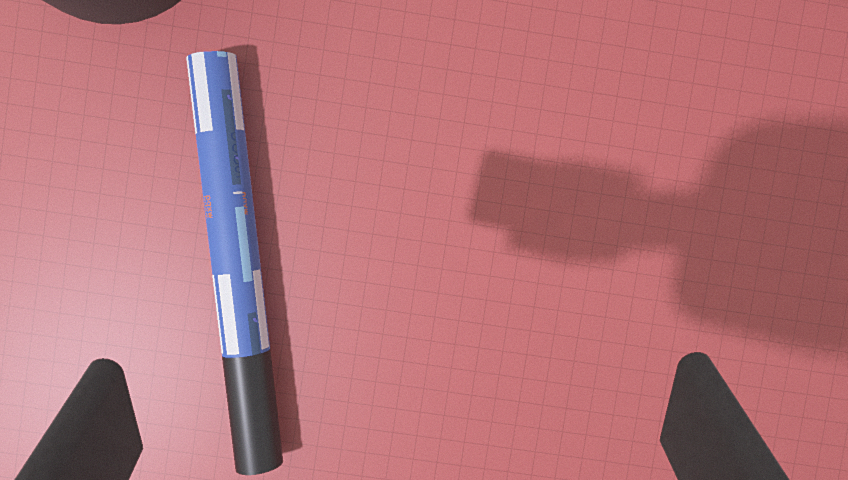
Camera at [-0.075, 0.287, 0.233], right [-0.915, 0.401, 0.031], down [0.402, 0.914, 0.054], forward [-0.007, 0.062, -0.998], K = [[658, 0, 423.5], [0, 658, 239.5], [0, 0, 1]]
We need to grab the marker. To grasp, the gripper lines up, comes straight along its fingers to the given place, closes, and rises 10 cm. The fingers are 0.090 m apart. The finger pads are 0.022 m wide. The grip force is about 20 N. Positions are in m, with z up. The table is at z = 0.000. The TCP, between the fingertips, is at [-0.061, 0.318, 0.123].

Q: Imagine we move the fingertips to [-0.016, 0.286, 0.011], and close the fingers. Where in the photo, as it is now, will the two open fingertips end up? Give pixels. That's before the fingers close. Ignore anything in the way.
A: [106, 270] and [376, 268]

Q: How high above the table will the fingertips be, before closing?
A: 0.011 m

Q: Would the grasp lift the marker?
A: Yes

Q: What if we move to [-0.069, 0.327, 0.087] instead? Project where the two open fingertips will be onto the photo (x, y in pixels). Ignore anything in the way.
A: [251, 379] and [650, 374]

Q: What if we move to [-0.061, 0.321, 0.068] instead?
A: [228, 348] and [584, 344]

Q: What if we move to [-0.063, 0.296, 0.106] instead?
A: [127, 273] and [595, 270]

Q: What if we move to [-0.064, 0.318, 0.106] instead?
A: [183, 374] and [643, 369]
